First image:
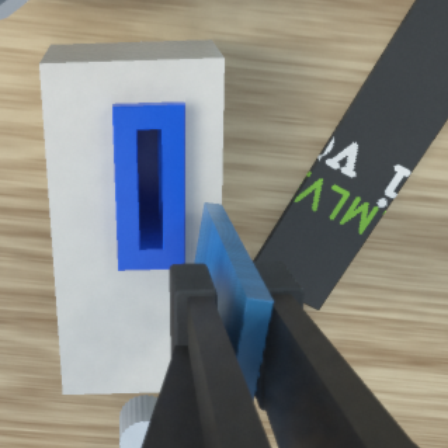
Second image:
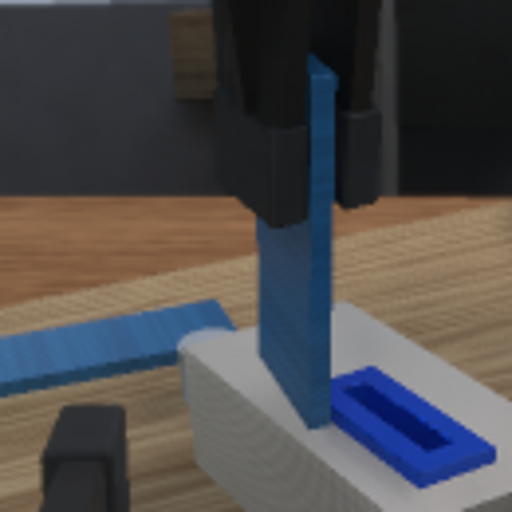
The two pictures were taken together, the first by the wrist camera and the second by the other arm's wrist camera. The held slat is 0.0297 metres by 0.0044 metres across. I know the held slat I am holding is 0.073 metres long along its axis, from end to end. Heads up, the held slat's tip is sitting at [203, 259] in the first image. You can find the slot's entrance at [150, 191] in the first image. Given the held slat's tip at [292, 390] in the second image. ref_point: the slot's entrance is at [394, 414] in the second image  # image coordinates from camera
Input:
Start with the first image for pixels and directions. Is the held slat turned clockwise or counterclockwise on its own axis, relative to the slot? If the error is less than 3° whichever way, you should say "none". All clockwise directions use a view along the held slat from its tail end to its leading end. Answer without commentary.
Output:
clockwise

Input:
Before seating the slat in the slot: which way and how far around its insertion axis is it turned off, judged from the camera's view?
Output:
clockwise 9.4°

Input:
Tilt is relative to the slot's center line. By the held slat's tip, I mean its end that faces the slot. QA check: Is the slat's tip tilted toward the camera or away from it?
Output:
The tip is tilted 6.5° away from the camera.

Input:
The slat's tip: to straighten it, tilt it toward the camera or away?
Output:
Toward, by 6.5°.

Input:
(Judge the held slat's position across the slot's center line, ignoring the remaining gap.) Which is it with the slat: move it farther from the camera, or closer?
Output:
Move it closer to the camera, 20 mm.

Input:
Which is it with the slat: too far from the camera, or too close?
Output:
Too far from the camera, 20 mm.

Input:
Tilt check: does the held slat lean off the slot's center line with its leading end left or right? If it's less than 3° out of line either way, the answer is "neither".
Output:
neither

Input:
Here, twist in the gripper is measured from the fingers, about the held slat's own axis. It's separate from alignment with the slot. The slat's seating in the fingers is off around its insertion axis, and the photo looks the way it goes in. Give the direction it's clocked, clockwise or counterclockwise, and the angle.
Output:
clockwise, 9.4°

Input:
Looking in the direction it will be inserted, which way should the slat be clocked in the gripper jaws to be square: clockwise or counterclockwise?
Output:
Counterclockwise

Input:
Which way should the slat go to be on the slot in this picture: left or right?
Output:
left

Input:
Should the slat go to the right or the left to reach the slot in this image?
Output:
The left
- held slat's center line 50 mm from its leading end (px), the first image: [227, 332]
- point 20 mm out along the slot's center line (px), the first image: [153, 219]
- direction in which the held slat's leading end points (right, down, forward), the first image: [0.00, -0.29, 0.96]
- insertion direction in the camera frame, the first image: [0.00, -0.39, 0.92]
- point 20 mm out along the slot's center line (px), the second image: [392, 323]
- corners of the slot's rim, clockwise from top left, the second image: [341, 389], [365, 381], [453, 442], [427, 451]
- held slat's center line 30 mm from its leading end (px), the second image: [292, 261]
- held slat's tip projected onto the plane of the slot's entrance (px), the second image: [293, 398]
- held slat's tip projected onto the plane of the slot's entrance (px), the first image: [202, 256]

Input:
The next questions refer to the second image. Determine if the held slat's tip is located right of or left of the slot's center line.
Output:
left
